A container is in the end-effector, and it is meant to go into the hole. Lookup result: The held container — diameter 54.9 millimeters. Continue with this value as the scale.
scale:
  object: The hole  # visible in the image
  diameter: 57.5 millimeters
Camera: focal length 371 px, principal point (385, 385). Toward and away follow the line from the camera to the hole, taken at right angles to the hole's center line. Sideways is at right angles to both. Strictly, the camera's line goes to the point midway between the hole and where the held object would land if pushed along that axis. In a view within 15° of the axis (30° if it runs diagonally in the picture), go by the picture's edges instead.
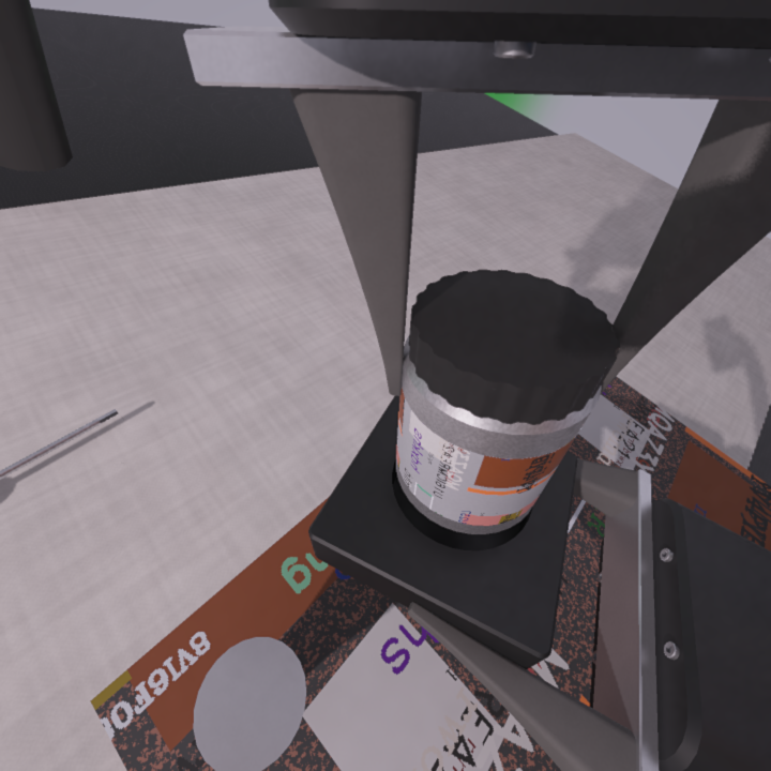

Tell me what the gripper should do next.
It's lined up and straight, so guide it straight in.
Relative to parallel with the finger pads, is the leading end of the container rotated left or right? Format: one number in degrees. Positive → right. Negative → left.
0
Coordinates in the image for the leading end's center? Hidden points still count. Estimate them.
(465, 467)
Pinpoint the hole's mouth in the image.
(461, 479)
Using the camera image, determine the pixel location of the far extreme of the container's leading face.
(479, 422)
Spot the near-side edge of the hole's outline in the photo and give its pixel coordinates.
(441, 544)
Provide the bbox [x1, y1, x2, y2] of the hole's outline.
[392, 425, 533, 550]
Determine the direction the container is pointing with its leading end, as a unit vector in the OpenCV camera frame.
[-0.02, 0.71, 0.71]
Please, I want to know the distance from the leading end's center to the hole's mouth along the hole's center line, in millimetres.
8.8
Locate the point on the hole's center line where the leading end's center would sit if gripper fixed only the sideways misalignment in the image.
(465, 467)
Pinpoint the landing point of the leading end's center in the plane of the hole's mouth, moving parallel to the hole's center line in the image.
(461, 479)
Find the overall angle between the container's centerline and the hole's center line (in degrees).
0
